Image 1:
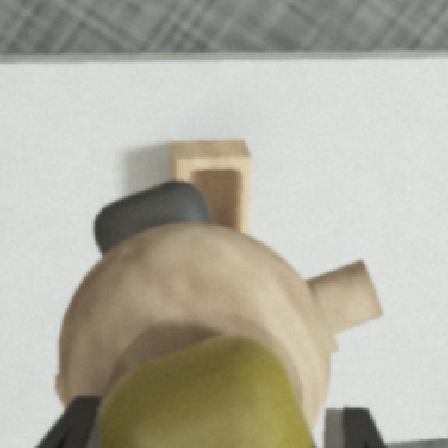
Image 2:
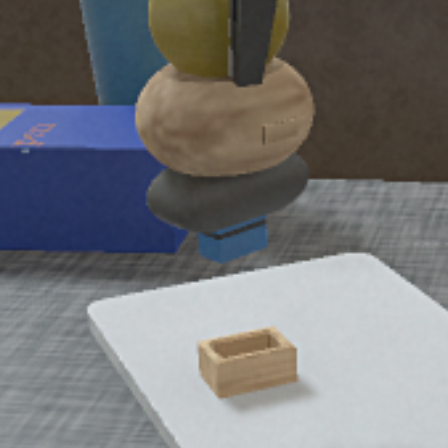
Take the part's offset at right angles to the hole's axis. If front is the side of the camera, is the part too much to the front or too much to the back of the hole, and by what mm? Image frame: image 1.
Too much to the front, 6.9 mm.
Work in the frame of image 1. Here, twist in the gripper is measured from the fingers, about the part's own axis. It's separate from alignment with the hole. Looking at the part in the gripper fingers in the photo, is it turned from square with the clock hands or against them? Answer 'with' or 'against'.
against
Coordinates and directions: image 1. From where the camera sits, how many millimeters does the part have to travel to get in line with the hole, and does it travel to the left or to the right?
7.9 mm, to the right
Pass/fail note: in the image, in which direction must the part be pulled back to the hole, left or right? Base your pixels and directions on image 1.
Right
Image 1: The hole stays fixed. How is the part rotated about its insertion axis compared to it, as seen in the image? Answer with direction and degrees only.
counterclockwise 20 degrees
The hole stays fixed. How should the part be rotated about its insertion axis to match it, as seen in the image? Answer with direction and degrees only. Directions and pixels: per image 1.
clockwise 20 degrees
